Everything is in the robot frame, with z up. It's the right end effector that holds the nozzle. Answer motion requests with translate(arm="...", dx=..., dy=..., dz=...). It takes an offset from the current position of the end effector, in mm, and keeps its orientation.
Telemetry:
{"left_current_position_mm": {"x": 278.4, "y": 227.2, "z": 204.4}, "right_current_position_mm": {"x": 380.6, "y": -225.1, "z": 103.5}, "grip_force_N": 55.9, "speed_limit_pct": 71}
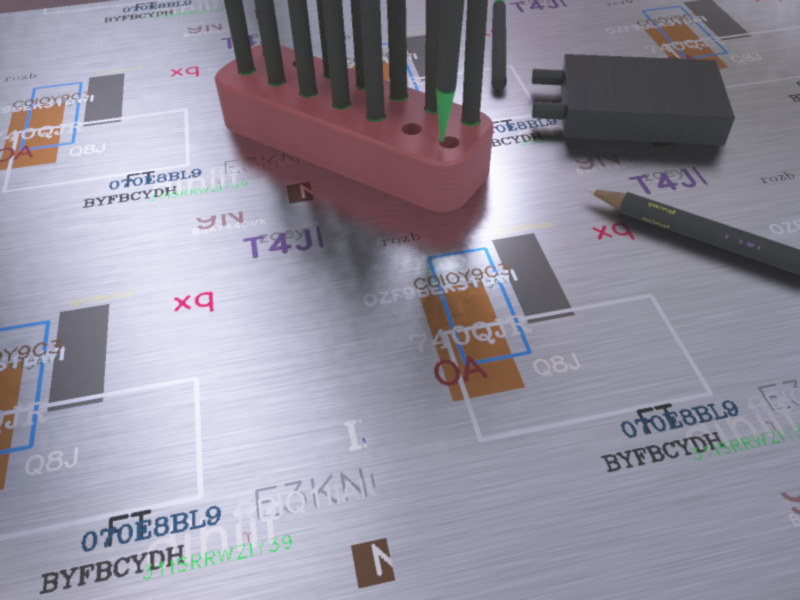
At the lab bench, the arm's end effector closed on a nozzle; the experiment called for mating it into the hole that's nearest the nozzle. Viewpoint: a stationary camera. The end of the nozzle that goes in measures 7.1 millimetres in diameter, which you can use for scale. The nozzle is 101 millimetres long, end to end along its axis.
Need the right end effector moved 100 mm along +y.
translate(arm="right", dx=0.0, dy=100.0, dz=0.0)
